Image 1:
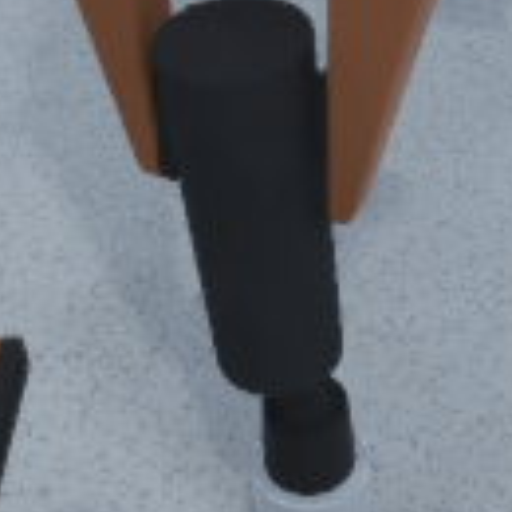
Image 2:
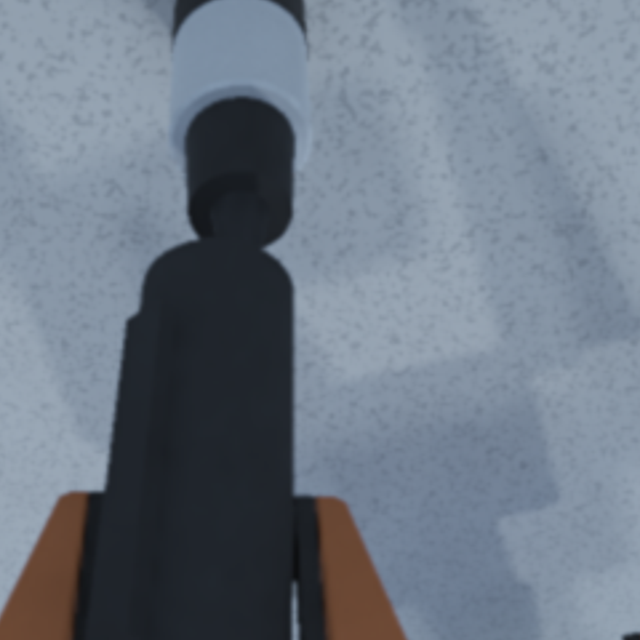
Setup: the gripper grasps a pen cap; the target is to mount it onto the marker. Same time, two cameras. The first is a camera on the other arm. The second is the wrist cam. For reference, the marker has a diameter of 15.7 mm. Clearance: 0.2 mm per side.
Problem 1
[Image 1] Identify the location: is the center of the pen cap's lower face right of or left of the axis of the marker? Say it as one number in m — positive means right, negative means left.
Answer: -0.0030
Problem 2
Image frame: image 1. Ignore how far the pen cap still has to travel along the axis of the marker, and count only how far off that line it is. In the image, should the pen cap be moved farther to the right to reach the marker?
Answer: Yes
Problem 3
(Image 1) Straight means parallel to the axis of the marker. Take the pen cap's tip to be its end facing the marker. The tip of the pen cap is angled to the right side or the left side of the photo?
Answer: It is angled to the right side.
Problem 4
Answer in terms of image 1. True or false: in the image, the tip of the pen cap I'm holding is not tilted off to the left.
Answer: True
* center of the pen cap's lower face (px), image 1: (279, 349)
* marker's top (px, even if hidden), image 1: (301, 364)
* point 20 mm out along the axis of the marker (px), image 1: (293, 272)
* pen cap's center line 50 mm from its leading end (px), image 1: (237, 67)
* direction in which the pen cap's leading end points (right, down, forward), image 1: [0.08, 0.70, 0.71]
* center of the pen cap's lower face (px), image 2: (218, 293)
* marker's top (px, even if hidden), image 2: (240, 265)
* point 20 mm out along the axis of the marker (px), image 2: (240, 387)
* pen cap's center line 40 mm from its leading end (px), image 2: (201, 570)
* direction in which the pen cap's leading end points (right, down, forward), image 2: [0.06, -0.82, 0.57]
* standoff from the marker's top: 0.0038 m
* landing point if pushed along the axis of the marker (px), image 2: (218, 271)
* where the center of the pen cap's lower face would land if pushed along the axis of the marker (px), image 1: (281, 365)
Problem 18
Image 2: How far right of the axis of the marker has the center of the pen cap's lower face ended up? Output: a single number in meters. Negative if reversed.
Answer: -0.0028
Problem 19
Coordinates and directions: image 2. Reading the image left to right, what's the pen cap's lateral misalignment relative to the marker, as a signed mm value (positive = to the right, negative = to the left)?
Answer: -2.8 mm
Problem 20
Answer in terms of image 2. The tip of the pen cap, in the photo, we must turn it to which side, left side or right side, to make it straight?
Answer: left
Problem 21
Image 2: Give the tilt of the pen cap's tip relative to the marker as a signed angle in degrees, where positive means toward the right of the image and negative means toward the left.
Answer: +2.0°
